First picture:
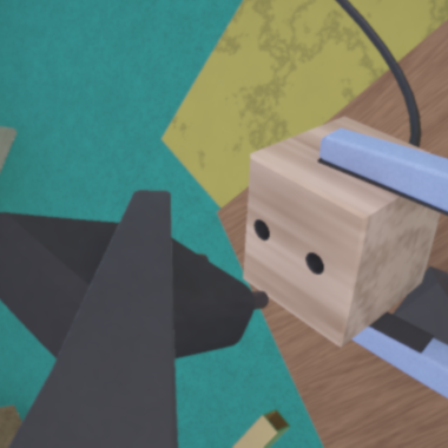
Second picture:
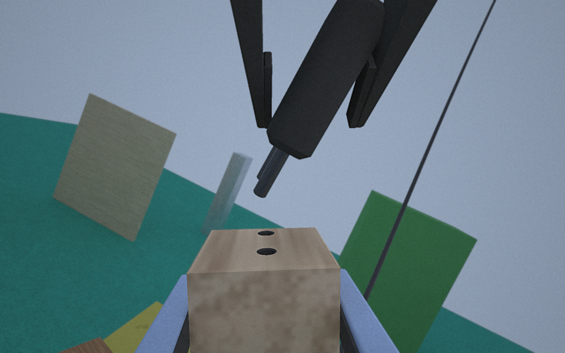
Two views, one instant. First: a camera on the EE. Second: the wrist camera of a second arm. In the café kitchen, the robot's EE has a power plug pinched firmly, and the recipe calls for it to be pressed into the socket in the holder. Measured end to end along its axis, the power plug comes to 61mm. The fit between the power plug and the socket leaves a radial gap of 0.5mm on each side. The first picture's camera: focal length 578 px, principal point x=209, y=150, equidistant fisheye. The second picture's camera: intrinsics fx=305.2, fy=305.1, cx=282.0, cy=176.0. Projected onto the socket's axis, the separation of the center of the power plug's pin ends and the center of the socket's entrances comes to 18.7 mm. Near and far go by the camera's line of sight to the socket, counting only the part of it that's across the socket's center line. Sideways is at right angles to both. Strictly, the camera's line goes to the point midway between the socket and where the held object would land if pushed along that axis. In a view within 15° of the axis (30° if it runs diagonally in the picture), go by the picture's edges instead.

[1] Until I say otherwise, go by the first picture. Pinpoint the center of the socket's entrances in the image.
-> x=287, y=246
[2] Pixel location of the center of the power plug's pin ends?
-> x=231, y=280
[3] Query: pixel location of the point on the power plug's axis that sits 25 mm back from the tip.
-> x=164, y=284
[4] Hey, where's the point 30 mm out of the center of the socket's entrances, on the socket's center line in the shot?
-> x=196, y=295
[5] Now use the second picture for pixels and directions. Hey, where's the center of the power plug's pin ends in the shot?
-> x=260, y=186
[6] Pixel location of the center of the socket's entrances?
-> x=266, y=241
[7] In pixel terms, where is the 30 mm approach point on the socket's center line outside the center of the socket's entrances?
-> x=264, y=153
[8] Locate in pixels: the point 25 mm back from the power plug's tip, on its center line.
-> x=297, y=120
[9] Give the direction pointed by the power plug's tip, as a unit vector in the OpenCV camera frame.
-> [-0.49, 0.85, 0.18]
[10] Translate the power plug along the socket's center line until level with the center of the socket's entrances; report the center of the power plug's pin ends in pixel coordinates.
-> x=261, y=241
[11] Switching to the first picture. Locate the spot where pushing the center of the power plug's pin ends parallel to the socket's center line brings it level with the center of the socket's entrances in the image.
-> x=285, y=250
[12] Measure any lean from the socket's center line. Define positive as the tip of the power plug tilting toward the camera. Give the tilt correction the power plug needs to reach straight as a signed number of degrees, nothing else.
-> 27
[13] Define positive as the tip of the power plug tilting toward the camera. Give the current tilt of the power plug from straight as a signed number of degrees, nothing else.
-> -27
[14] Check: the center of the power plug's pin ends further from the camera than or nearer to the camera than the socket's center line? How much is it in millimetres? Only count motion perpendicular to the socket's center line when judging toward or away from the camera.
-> 2 mm further
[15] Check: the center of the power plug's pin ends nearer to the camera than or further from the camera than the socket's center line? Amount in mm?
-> 2 mm further
